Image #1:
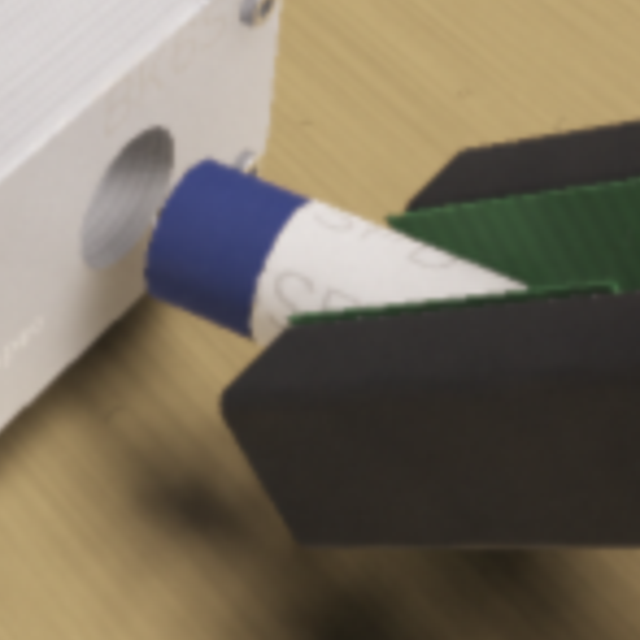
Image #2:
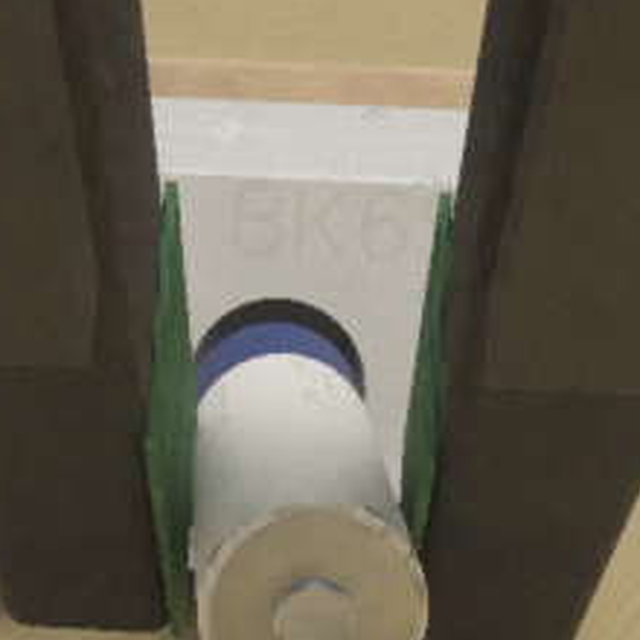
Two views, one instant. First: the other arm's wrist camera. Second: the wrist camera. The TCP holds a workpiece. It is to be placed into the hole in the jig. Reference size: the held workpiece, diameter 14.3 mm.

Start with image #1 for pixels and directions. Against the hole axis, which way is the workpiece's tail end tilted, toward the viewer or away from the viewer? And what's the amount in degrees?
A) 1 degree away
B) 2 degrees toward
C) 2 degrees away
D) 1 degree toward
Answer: C
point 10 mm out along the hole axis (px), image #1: (215, 245)
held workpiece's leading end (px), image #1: (180, 226)
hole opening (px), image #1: (128, 198)
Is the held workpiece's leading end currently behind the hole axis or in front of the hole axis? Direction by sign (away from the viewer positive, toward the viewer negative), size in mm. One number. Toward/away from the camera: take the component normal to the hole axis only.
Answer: 0
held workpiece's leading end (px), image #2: (272, 410)
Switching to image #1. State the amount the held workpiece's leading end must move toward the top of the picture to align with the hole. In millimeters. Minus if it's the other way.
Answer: 0
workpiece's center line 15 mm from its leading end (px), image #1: (324, 288)
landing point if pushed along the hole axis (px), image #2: (275, 390)
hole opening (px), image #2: (275, 390)
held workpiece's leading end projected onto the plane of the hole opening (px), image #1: (128, 198)
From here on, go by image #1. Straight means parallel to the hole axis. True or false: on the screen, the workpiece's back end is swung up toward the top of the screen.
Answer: True
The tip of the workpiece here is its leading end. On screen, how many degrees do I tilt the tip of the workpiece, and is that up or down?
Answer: 5°, up
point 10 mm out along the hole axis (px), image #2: (270, 423)
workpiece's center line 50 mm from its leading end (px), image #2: (313, 615)
